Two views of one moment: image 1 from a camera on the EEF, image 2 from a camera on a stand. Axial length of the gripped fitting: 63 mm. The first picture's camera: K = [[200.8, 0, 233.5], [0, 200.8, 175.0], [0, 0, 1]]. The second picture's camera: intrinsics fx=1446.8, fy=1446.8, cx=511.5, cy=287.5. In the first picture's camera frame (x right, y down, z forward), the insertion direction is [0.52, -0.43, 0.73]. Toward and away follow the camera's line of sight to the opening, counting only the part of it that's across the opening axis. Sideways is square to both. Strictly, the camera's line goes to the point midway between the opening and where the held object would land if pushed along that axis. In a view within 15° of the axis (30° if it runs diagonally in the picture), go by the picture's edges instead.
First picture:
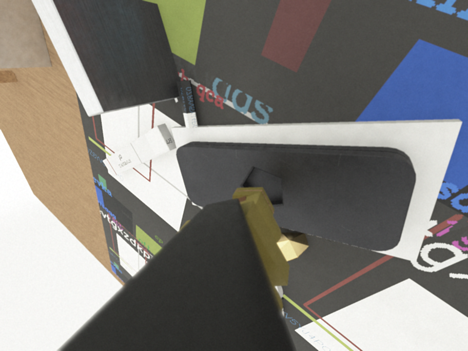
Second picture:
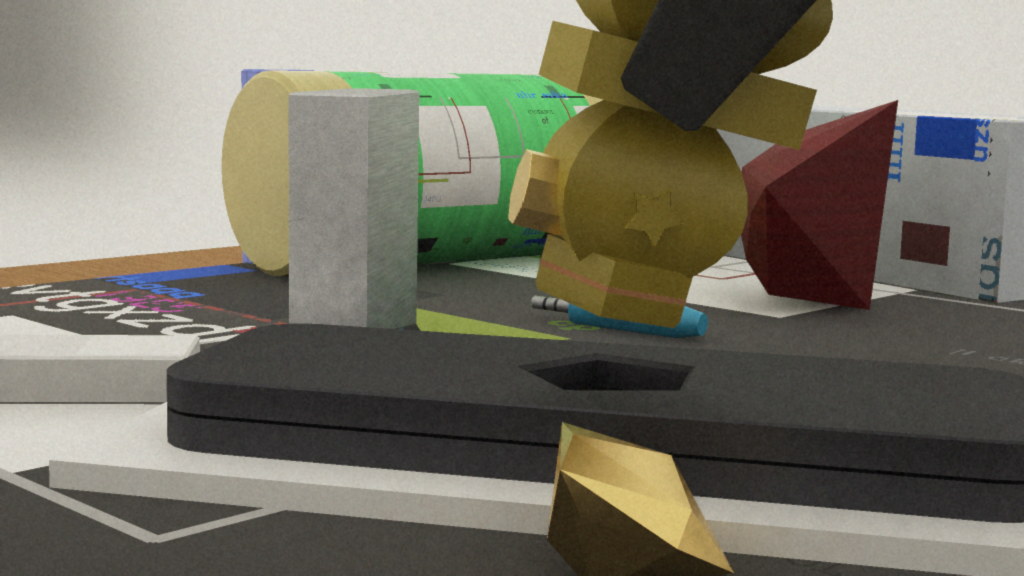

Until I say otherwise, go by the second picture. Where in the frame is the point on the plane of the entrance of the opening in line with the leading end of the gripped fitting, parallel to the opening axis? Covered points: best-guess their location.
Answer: [605, 375]
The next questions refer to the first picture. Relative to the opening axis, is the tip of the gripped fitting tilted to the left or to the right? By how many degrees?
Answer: 10° left
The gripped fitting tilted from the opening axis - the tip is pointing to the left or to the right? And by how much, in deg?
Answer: 10° left
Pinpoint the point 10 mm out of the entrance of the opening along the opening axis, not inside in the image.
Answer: [255, 197]
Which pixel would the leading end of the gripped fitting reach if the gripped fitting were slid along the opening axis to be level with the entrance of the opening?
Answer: [261, 192]
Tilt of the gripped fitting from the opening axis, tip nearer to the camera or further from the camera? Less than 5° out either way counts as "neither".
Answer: Further
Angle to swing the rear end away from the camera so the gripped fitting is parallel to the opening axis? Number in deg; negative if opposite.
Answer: +9
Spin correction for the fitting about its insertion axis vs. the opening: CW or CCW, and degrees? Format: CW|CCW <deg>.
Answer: CW 22
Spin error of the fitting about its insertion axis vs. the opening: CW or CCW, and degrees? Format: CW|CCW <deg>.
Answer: CCW 22
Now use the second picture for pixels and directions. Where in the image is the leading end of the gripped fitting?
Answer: [607, 304]
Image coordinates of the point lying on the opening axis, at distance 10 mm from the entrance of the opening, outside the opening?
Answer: [613, 315]
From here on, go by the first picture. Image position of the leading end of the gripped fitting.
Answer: [253, 202]
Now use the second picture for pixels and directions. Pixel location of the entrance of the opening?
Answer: [611, 372]
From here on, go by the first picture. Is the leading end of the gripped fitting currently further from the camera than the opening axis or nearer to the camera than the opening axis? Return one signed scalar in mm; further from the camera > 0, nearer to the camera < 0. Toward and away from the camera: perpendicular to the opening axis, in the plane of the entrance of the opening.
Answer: +2.2
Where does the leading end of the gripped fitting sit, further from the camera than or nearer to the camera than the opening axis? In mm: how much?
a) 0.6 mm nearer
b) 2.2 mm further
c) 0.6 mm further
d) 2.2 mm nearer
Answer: b
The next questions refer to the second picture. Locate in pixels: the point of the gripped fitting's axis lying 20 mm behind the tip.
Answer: [639, 191]
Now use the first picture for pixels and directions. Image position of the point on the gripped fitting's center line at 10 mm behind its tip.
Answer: [249, 211]
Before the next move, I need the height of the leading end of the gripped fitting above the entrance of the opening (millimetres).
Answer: 12.1
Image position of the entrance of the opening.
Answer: [262, 189]
